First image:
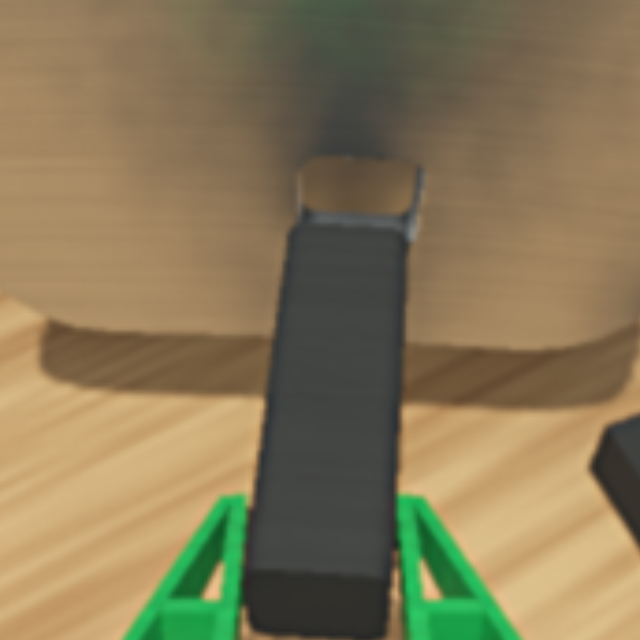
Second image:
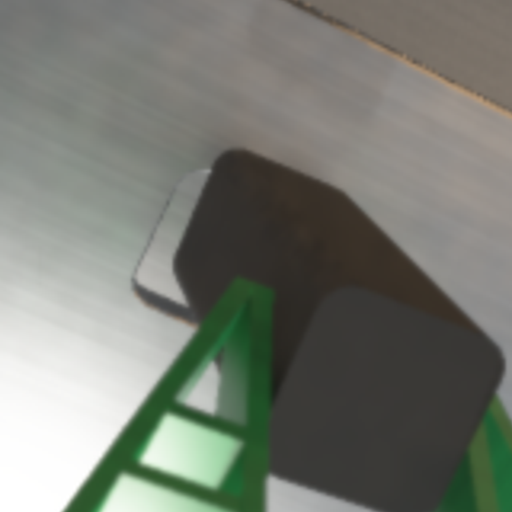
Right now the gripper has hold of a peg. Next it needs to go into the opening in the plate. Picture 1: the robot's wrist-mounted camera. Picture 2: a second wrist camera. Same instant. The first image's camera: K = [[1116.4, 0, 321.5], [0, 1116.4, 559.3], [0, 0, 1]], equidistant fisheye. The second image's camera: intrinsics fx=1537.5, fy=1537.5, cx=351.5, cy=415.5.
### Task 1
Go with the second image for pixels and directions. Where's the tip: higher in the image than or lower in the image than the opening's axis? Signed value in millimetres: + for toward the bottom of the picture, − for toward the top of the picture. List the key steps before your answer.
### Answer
Tip at x=262, y=238, opening at x=223, y=260
Gap along the axis ≈ 6.3 mm
Pushed straight in, it lands at x=254, y=223
Its miss has a component of 35.6 px toward the top of the picture
Scale that way ≈ 9.94 px/mm
Offset = 35.6 / 9.94 = 3.6 mm
Final answer: -3.6
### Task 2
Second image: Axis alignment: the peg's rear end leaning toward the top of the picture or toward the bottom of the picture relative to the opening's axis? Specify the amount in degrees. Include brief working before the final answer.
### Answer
Tip at x=262, y=238
30 mm back along its center line: x=331, y=335
If it were straight, that would be at x=310, y=329
The difference has a component of 7.8 px toward the bottom of the picture
At about 12.52 px/mm, that's 7.8 / 12.52 = 0.6 mm
Its rear end leans asin(0.6 / 30) = 1° that way, so its tip points toward the top of the picture
Final answer: Down, 1°
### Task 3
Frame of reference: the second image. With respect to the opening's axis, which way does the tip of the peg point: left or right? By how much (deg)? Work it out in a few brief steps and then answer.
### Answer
Tip at x=262, y=238
30 mm back along its center line: x=331, y=335
If it were straight, that would be at x=310, y=329
The difference has a component of 20.8 px right
At about 12.93 px/mm, that's 20.8 / 12.93 = 1.6 mm
Its rear end leans asin(1.6 / 30) = 3° that way, so its tip points left
Final answer: Left, 3°
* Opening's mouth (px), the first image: x=359, y=205
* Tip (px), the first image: x=347, y=267
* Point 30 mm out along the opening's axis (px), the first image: x=359, y=398
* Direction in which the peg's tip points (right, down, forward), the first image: [0.08, -0.86, 0.50]
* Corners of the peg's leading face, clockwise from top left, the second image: x=223, y=139, x=360, y=196, x=299, y=330, x=164, y=279
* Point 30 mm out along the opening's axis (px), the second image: x=260, y=351
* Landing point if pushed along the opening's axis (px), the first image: x=347, y=232
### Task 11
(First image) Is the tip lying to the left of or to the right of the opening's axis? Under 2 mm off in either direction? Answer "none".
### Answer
none
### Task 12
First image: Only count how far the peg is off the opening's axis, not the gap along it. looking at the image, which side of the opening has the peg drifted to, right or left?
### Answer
left
